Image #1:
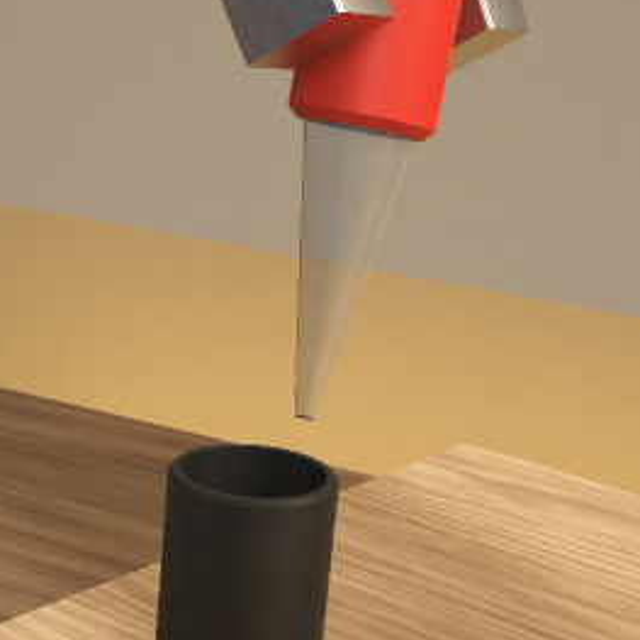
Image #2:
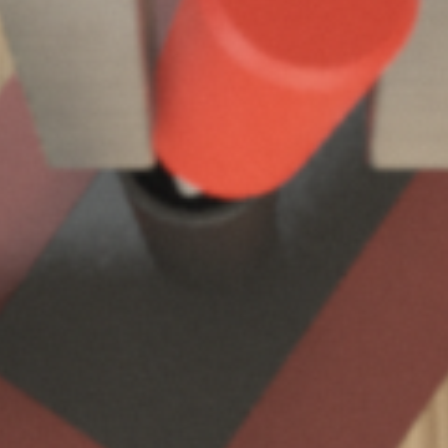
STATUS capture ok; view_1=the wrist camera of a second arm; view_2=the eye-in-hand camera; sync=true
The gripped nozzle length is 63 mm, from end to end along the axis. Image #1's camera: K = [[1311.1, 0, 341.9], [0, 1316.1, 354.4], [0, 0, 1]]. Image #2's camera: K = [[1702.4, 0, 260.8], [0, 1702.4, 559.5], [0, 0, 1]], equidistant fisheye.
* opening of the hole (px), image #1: [254, 471]
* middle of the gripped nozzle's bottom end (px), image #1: [304, 417]
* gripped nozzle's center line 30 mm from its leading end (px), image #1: [364, 104]
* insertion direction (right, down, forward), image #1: [-0.10, 0.96, 0.25]
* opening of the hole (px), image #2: [195, 141]
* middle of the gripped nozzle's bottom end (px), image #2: [189, 183]
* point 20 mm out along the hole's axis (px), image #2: [186, 92]
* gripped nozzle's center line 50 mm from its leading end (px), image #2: [277, 35]
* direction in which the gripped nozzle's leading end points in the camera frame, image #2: [-0.16, -0.01, 0.99]
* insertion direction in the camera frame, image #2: [0.00, -0.02, 1.00]
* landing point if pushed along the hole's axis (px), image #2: [192, 197]
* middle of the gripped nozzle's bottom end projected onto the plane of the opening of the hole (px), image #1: [298, 488]
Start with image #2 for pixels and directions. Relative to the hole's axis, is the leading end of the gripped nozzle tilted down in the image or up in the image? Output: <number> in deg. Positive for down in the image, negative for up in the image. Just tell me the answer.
0
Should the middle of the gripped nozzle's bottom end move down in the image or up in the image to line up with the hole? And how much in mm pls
up, 5.8 mm
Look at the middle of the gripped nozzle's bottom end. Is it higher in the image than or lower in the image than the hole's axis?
lower
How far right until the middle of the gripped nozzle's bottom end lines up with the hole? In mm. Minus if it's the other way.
0.2
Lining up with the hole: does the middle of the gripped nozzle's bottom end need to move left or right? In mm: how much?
right, 0.2 mm
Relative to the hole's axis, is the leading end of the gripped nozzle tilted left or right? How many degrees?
left, 9°
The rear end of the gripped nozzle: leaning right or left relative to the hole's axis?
right
